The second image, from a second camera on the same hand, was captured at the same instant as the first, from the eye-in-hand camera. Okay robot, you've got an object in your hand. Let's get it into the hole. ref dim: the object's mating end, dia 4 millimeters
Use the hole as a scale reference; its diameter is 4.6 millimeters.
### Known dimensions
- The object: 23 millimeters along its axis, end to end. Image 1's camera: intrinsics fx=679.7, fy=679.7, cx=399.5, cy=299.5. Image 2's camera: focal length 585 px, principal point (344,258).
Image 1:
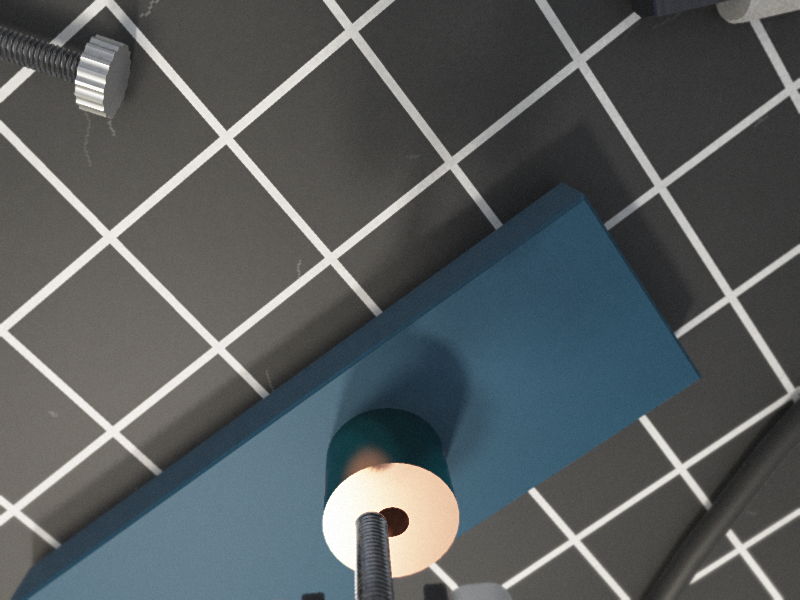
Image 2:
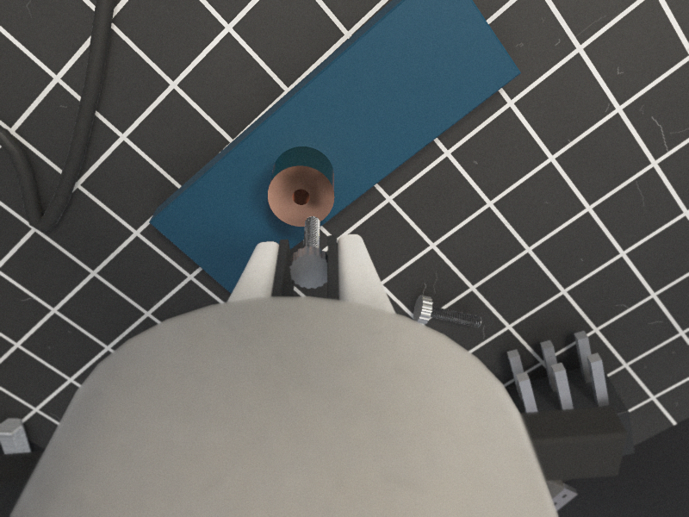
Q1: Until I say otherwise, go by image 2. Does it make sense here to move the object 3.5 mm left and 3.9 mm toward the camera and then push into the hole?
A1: Not yet. Swing the object's back end 2.5 degrees toward the camera, pivoting on its tip. Then make that move, and guide it straight in.
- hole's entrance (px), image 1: (391,522)
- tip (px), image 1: (370,524)
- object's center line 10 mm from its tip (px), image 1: (373,582)
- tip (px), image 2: (312,222)
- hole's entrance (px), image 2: (301,197)
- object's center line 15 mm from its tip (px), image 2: (311,253)
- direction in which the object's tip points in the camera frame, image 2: [-0.02, -0.55, 0.83]
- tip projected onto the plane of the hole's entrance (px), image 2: (313,211)
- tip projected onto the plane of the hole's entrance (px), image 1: (369,493)
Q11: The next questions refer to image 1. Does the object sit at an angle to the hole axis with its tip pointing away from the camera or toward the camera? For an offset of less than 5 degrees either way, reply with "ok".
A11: ok
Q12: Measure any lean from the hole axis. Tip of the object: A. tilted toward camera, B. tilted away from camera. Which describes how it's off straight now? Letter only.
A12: B
